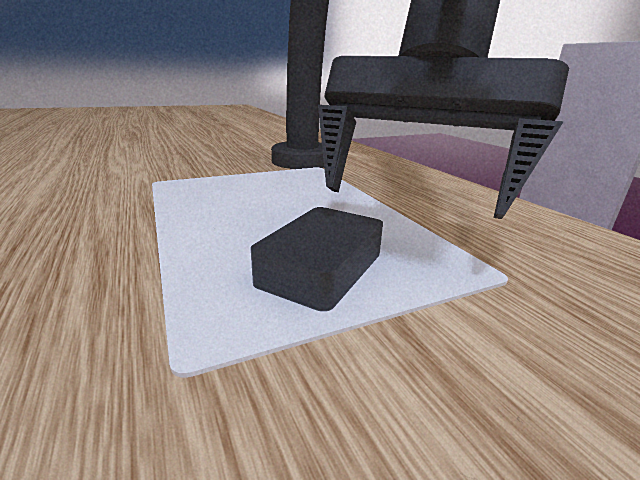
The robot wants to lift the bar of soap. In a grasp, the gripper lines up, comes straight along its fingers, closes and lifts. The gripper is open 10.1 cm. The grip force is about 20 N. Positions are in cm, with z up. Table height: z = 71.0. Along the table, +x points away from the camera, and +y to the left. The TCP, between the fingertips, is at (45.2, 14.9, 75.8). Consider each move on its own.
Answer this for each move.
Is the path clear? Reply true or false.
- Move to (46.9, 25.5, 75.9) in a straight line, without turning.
true
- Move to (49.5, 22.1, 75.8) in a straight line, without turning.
true
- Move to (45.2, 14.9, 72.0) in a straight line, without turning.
false
